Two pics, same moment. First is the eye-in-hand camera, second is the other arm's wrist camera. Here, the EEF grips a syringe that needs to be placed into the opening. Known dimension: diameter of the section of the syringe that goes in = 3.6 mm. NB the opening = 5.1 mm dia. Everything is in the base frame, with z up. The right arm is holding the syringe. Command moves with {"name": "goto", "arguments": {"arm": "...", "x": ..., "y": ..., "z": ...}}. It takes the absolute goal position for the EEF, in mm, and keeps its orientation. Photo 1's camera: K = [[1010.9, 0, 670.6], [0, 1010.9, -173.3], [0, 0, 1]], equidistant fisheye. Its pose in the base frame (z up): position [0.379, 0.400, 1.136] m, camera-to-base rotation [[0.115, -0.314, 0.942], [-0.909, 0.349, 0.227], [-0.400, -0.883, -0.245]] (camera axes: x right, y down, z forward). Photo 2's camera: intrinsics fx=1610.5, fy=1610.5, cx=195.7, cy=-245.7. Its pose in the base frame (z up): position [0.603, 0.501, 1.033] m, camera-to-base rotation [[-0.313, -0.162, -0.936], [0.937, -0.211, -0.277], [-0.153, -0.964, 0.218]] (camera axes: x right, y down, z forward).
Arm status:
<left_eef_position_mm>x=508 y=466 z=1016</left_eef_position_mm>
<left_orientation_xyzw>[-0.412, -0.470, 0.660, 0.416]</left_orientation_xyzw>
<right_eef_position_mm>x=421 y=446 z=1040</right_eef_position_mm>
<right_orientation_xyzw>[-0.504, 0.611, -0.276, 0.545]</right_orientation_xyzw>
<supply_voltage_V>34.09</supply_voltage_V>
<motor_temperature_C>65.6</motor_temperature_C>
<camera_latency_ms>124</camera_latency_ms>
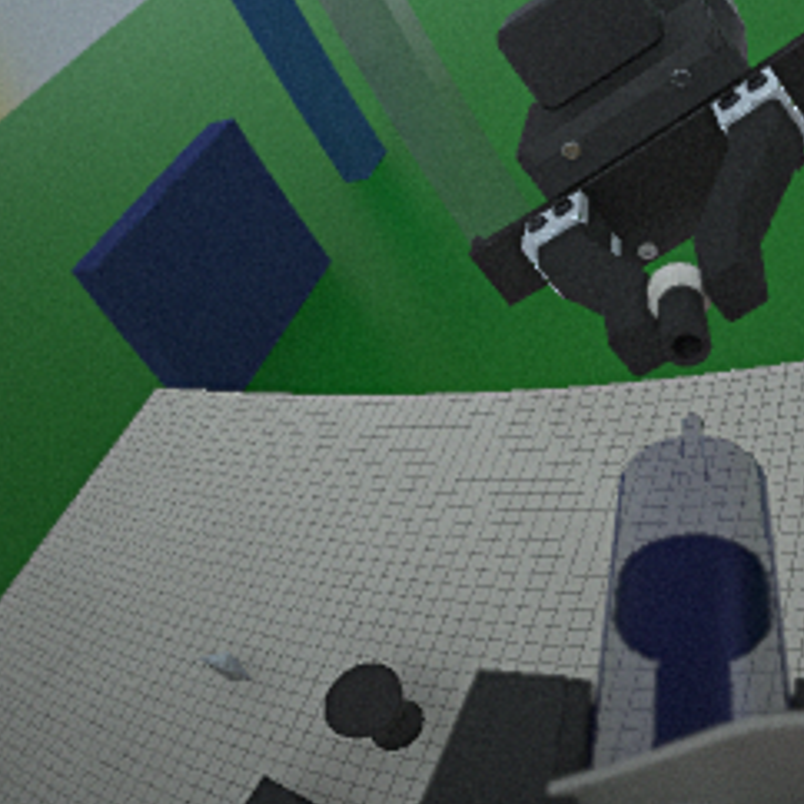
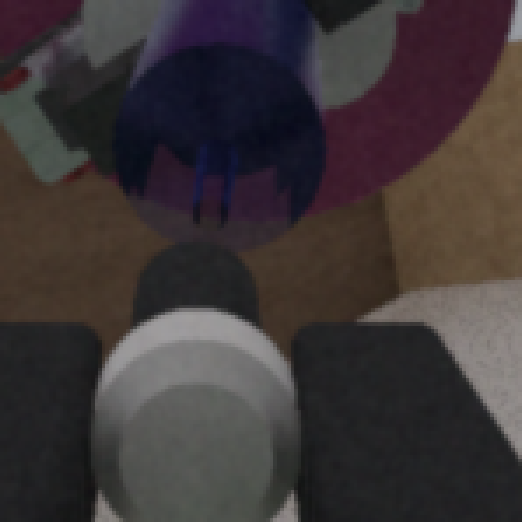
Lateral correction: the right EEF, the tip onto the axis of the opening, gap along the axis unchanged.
{"name": "goto", "arguments": {"arm": "right", "x": 421, "y": 445, "z": 1041}}

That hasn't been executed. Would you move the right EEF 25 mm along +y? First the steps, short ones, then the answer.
Now at x=421 y=446 z=1040
Move by x=0 y=25 z=0
x: 421 + 0 = 421
y: 446 + 25 = 471
z: 1040 + 0 = 1040
So: {"name": "goto", "arguments": {"arm": "right", "x": 421, "y": 471, "z": 1040}}
